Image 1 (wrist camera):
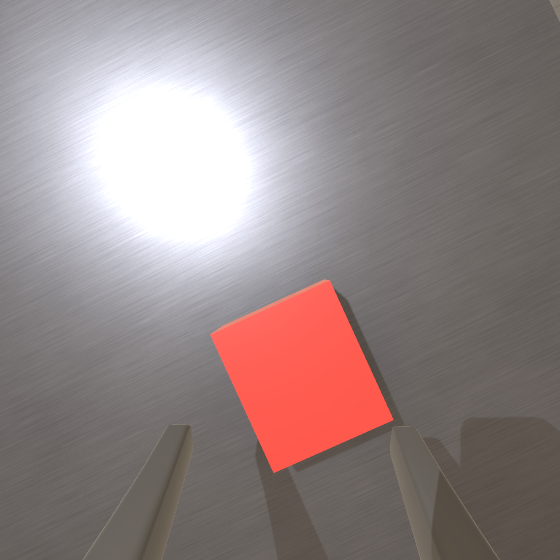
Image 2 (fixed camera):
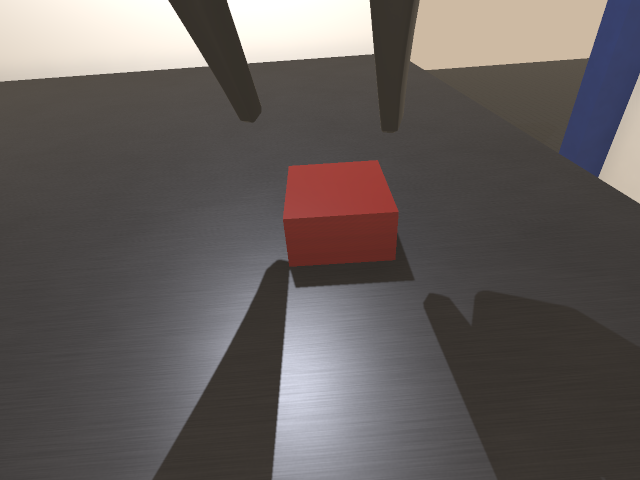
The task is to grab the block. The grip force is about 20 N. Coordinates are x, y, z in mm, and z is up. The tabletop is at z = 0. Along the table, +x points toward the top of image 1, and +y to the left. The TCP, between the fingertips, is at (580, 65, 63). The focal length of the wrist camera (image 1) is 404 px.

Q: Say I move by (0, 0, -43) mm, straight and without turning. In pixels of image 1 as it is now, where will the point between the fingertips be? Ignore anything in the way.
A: (290, 395)

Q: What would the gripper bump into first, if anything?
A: The block
